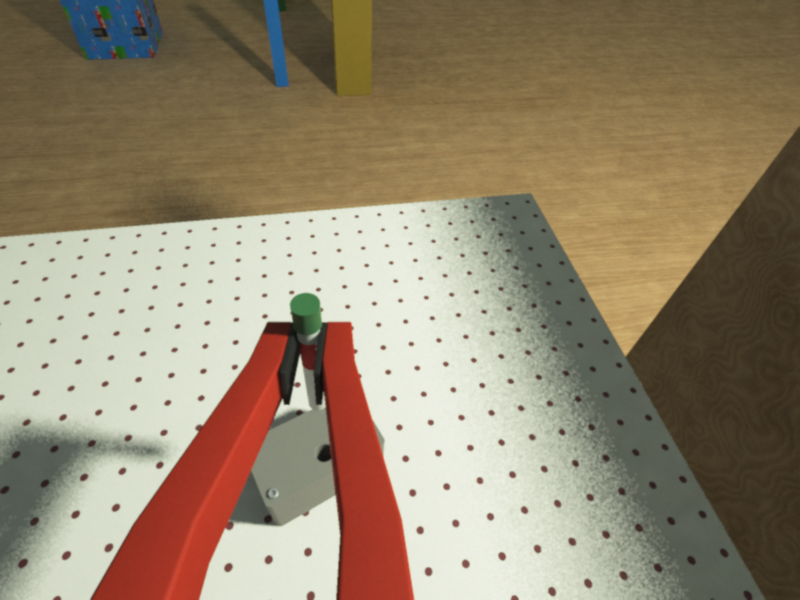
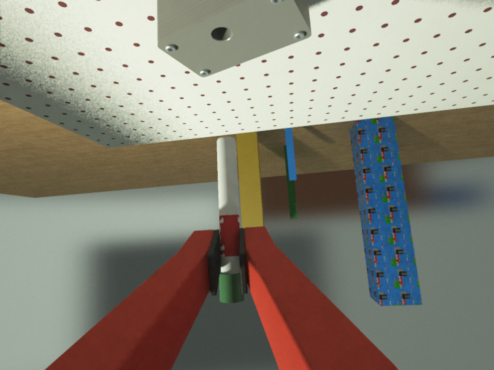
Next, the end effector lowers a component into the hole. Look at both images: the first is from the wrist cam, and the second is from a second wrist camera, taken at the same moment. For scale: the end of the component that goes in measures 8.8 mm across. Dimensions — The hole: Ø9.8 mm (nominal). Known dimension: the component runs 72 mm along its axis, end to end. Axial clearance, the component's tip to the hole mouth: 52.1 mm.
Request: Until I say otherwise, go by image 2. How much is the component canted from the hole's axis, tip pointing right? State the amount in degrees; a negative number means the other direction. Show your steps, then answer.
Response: Tip at (226, 139)
50 mm back along its center line: (230, 248)
If it were straight, that would be at (232, 248)
The difference has a component of 1.8 px left
At about 2.28 px/mm, that's 1.8 / 2.28 = 0.8 mm
Its back end leans asin(0.8 / 50) = 1° that way, so its tip points right
Answer: 1
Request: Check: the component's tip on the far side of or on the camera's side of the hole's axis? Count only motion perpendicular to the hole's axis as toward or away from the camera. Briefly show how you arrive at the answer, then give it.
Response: Image 2: tip at (226, 139), hole at (221, 34)
Image 1: tip at (318, 402), hole at (324, 452)
Let g be the gap along the axis, d the offset away from image 2's camera, and s the offset to the right in image 2
s ≈ -0.6 mm
In image 2 it looks 43.6 mm out along the axis: 0.8 g + 0.59 d = 43.6
In image 1 it looks 22.4 mm out along the axis: 0.38 g + 0.89 d + 0.26 s = 22.4
Solving: g = 52.3 mm, d = 3.0 mm
Answer: Far side
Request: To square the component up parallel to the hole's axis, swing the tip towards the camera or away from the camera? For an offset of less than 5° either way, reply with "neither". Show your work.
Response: If it were straight, the component would be seen about 72° from end-on
It's seen about 73° from end-on
Its back end leans 73 - 72 = 1° away from the camera, so its tip points towards the camera
Answer: neither
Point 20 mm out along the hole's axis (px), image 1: (321, 437)
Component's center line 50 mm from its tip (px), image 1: (309, 339)
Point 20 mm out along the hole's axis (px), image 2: (223, 72)
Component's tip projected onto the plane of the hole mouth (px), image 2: (220, 38)
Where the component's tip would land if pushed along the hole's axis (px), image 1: (325, 447)
